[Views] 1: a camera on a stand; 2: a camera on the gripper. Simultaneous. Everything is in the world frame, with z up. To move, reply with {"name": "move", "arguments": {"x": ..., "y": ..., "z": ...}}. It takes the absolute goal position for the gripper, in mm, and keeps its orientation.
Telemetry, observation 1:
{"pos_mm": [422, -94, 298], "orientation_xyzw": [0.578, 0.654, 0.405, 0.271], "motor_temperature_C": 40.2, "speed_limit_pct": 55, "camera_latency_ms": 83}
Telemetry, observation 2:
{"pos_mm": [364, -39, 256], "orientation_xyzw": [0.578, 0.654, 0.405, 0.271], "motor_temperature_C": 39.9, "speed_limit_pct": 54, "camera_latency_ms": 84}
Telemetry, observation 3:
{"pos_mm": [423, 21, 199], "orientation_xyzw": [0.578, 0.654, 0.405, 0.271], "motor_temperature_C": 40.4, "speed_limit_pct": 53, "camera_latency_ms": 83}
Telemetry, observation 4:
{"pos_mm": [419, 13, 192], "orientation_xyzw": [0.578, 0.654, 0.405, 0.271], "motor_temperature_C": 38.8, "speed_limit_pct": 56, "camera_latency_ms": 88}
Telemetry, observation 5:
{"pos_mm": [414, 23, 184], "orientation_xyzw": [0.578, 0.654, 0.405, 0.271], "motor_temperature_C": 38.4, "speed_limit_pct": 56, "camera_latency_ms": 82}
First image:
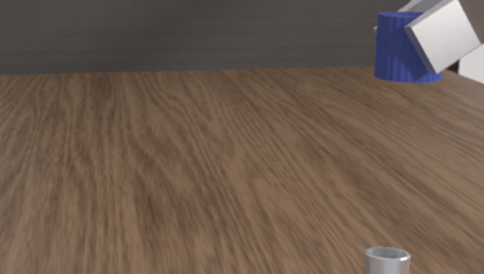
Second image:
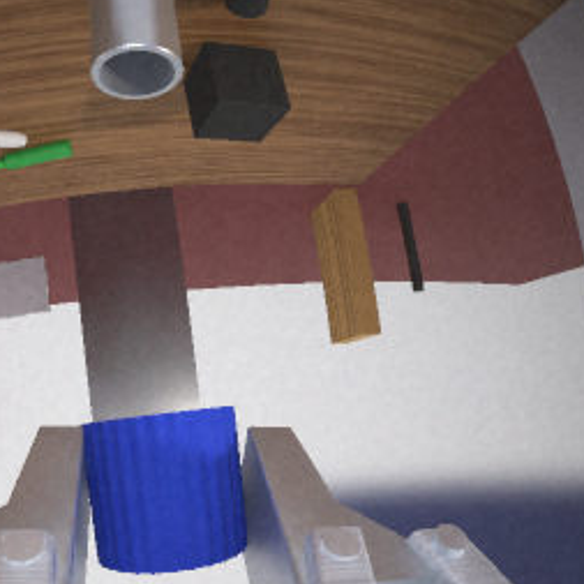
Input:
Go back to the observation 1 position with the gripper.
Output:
{"name": "move", "arguments": {"x": 422, "y": -94, "z": 298}}
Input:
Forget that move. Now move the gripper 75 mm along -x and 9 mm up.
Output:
{"name": "move", "arguments": {"x": 339, "y": 23, "z": 193}}
